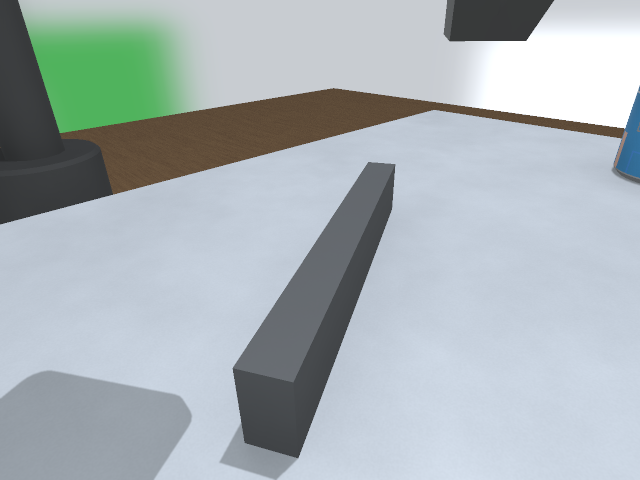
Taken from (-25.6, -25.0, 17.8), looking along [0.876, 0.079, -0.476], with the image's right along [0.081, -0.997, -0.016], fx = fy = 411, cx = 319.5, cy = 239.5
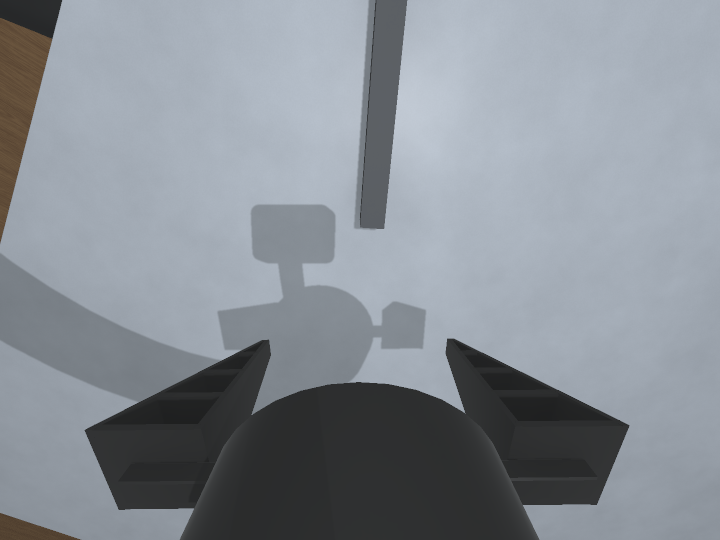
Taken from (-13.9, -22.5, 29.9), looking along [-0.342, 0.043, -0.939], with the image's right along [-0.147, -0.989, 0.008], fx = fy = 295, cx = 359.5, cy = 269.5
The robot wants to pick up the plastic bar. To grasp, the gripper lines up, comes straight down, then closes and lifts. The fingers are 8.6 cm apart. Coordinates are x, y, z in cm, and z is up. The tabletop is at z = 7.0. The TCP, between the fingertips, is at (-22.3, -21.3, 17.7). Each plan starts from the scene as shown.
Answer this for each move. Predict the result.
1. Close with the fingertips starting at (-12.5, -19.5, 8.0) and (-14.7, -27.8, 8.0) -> It's held firmly, and lifts cleanly.
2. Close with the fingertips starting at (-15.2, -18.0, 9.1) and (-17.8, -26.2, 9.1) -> It's held firmly, and lifts cleanly.
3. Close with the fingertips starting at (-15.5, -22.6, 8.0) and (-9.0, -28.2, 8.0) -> A finger hits the plastic bar on the way in.
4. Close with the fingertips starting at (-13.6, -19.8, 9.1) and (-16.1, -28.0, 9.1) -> It's held firmly, and lifts cleanly.
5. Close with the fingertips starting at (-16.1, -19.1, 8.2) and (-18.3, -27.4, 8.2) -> It's held firmly, and lifts cleanly.
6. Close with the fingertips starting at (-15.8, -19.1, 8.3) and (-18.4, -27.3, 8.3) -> It's held firmly, and lifts cleanly.
